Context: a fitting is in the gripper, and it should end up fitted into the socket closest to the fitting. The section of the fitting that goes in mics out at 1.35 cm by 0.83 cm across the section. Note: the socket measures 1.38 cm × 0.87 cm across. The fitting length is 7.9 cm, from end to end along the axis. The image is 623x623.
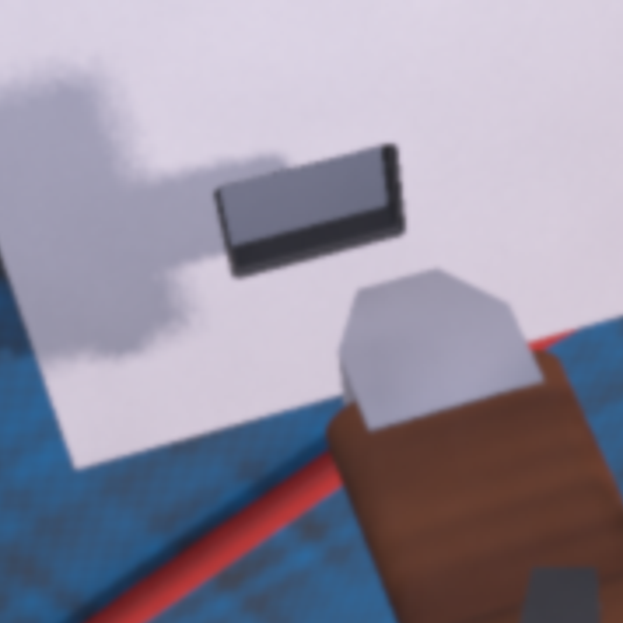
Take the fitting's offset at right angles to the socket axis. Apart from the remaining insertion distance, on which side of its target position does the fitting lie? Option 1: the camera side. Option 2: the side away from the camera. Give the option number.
2
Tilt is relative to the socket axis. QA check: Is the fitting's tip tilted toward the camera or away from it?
The tip is tilted 7° toward the camera.
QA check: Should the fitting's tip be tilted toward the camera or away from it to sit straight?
The tip should be tilted 7° away from the camera.
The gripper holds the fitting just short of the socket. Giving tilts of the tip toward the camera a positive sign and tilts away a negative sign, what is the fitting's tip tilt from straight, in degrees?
+7°
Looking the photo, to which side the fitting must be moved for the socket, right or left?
Left
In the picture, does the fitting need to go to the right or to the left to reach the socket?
It needs to go to the left.
